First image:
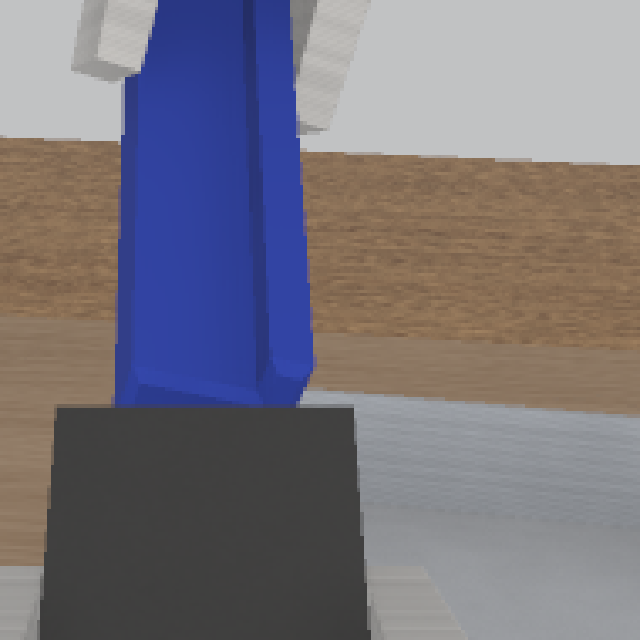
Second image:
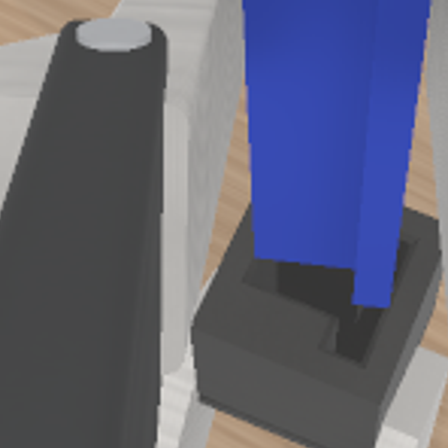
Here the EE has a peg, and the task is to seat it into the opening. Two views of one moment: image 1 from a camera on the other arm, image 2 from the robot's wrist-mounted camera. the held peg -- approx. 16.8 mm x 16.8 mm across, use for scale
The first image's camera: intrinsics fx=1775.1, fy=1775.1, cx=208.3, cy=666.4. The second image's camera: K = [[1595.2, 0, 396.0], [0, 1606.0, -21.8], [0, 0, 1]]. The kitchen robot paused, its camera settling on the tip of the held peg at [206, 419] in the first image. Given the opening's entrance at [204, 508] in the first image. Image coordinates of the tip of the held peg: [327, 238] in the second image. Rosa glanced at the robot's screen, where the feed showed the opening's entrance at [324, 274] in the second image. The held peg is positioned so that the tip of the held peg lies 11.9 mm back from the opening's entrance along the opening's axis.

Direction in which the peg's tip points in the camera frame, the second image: [-0.05, 0.54, 0.84]
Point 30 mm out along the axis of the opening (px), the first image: [205, 296]
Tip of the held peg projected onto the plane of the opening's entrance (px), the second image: [325, 275]
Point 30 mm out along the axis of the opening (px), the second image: [331, 174]
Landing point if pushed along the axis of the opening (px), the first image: [206, 508]
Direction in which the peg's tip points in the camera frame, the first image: [0.01, 0.79, -0.62]
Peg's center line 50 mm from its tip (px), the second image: [337, 29]
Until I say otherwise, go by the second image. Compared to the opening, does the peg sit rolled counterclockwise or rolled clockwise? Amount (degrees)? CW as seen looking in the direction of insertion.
Counterclockwise, 16 deg
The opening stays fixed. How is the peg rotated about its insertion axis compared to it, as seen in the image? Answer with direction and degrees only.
counterclockwise 16 degrees
